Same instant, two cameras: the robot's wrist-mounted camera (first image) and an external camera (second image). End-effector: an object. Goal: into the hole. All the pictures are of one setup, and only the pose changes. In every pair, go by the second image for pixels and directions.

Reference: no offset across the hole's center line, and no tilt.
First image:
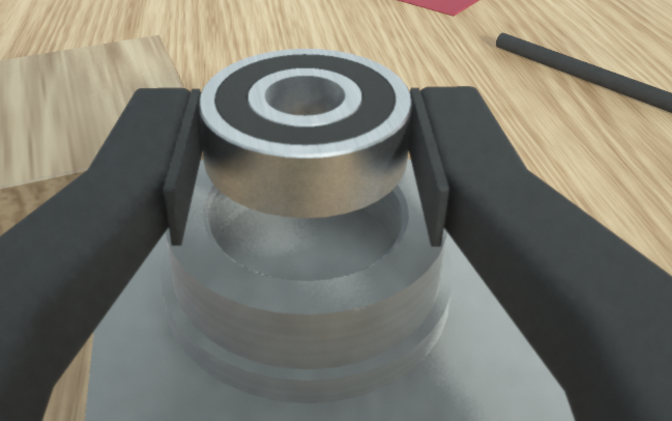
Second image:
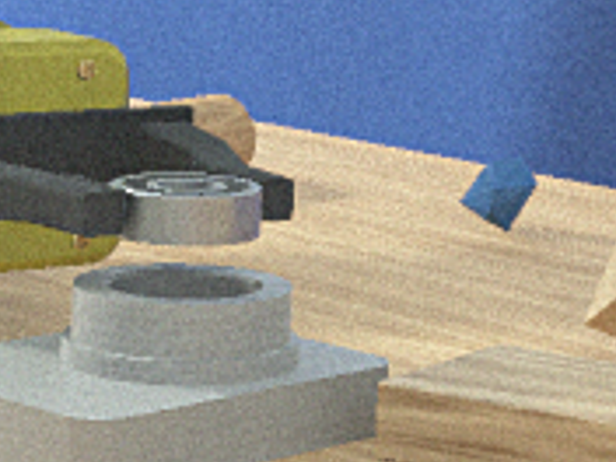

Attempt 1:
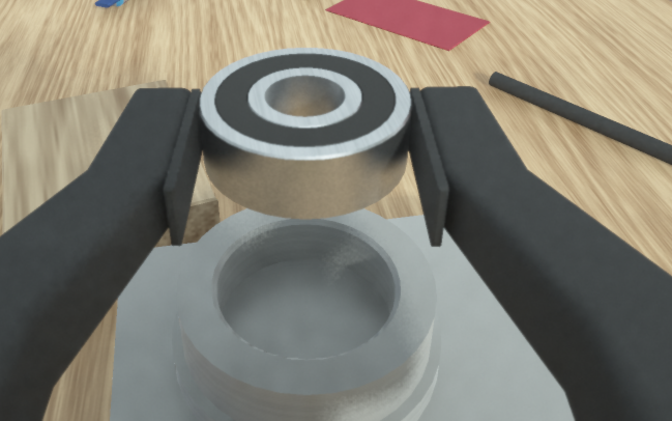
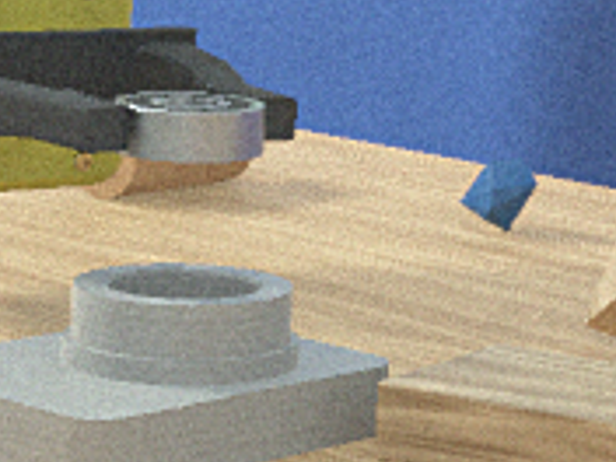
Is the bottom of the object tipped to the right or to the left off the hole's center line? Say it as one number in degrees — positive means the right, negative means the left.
0.0
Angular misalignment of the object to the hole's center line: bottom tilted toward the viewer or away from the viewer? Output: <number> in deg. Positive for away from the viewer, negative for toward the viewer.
0.0
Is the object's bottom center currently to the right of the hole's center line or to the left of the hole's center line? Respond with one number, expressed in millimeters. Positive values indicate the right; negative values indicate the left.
0
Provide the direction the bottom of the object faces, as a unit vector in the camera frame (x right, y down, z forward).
[-0.05, 0.99, 0.14]
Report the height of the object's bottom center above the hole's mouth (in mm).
30
